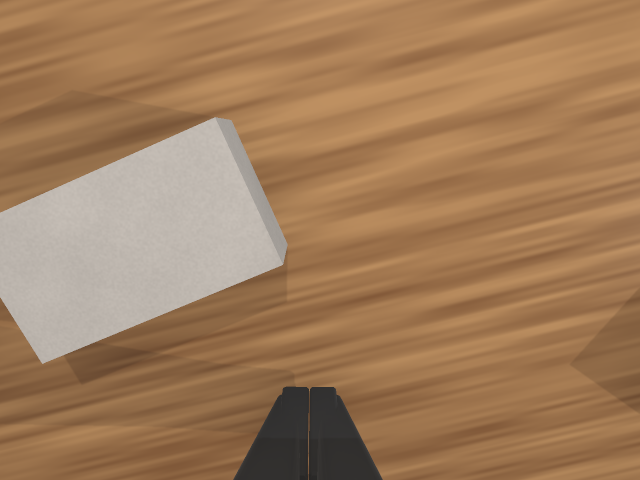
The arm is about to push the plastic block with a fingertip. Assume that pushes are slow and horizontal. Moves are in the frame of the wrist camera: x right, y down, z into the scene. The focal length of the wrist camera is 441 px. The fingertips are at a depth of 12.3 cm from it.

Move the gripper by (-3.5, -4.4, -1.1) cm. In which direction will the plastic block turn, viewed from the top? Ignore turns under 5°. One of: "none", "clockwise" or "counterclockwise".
none
